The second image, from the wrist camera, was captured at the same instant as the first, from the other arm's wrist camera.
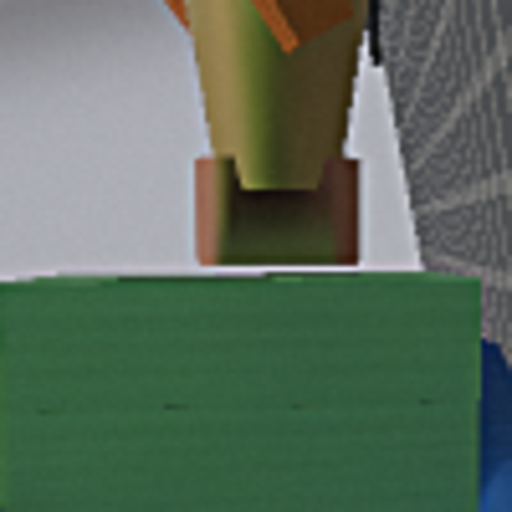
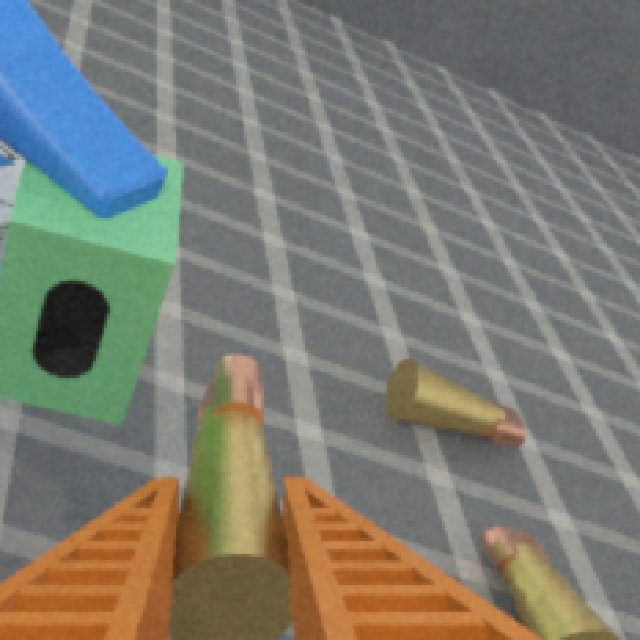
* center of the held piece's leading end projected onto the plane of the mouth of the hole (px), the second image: [229, 391]
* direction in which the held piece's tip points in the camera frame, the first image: [0.00, 0.99, 0.13]
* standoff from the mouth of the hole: 0.2 mm
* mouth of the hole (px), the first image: [238, 276]
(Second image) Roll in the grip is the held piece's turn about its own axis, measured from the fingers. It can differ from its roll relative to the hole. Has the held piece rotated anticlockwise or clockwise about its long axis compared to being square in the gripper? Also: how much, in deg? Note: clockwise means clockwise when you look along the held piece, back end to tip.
clockwise, 17°
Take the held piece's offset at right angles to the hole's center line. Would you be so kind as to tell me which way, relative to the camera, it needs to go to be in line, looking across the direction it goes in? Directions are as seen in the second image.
Toward the camera
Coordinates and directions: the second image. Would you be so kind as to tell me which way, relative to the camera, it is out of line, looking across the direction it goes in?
Away from the camera
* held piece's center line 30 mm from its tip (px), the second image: [228, 558]
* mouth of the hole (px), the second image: [70, 331]
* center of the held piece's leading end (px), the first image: [278, 266]
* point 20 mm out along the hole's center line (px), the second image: [52, 434]
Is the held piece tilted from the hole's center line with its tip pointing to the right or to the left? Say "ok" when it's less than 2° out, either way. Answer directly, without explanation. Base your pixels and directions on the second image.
ok
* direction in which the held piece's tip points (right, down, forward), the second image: [0.00, -0.75, 0.67]
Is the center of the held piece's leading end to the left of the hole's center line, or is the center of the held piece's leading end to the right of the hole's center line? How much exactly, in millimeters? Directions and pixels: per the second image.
right, 22.6 mm
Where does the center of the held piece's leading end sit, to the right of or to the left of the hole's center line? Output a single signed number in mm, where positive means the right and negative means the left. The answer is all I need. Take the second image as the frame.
22.6
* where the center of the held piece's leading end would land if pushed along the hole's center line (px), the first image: [278, 269]
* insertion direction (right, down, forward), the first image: [0.01, 0.99, 0.15]
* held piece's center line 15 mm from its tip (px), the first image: [278, 100]
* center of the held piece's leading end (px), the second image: [229, 392]
